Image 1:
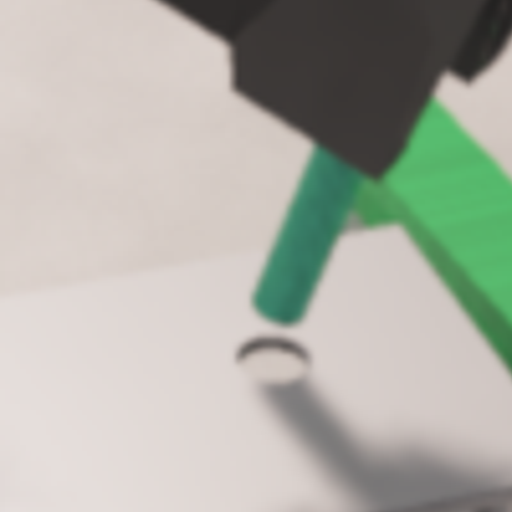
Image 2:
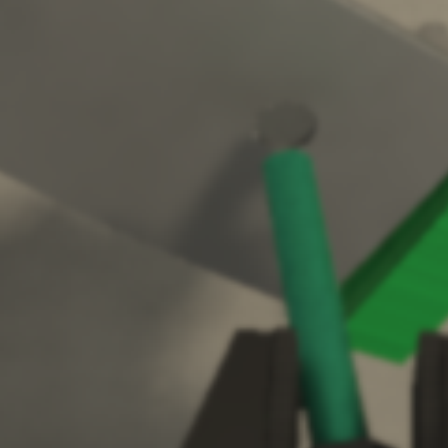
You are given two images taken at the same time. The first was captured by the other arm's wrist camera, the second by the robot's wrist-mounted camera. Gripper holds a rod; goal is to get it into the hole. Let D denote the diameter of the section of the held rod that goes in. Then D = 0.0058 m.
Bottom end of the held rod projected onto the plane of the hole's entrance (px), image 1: (274,359)
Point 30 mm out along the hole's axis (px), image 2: (305,319)
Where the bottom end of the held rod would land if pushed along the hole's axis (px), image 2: (283,130)
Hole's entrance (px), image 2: (285,129)
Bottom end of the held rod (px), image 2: (287,164)
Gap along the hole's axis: 6.4 mm

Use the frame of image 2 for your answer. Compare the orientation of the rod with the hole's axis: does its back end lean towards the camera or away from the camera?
Away
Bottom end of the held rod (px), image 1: (278,306)
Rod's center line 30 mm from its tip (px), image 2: (333,408)
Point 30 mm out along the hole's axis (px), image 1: (292,98)

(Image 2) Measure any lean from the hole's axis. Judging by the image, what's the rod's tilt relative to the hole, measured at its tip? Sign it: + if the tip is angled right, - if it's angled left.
-3°

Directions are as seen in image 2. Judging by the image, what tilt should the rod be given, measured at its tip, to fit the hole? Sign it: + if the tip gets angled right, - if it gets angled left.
3°
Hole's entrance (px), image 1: (273,358)
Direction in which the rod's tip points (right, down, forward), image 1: [-0.23, 0.71, 0.67]

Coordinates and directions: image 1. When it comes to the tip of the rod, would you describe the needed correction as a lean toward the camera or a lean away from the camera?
Toward

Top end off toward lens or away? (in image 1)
toward
